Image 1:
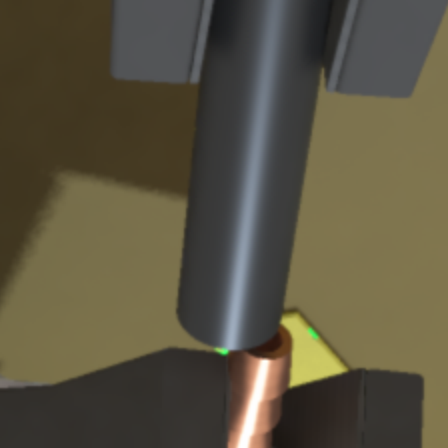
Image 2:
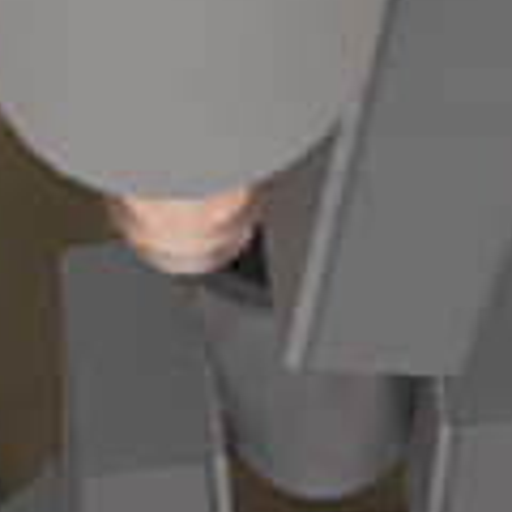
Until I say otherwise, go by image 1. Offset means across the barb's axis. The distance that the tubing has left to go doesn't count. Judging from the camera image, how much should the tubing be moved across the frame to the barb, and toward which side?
3.4 mm toward the right
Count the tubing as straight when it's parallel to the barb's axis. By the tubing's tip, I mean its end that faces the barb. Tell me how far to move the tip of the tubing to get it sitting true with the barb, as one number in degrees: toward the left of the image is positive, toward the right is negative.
4°
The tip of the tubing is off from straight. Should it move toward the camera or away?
away
